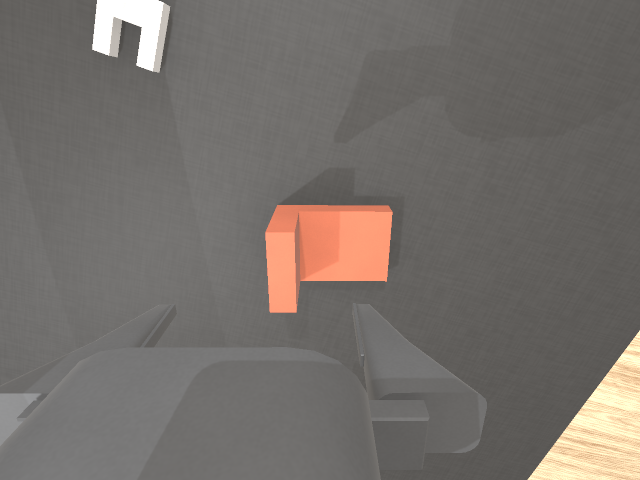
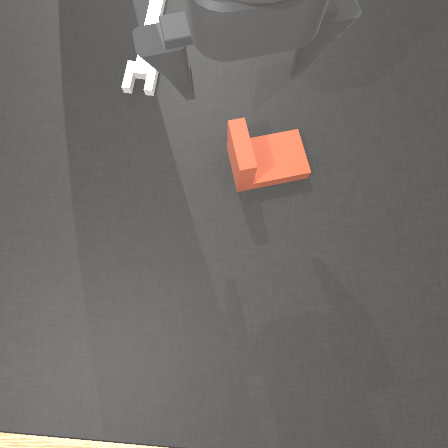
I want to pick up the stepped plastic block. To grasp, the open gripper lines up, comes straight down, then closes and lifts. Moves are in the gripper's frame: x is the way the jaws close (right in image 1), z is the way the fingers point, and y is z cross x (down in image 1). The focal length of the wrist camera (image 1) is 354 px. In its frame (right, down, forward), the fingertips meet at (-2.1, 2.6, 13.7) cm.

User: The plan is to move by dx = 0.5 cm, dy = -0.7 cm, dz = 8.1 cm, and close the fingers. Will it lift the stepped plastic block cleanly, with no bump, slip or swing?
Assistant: Yes.

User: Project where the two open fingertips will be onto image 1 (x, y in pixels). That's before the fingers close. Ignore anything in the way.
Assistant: (236, 223) and (351, 222)
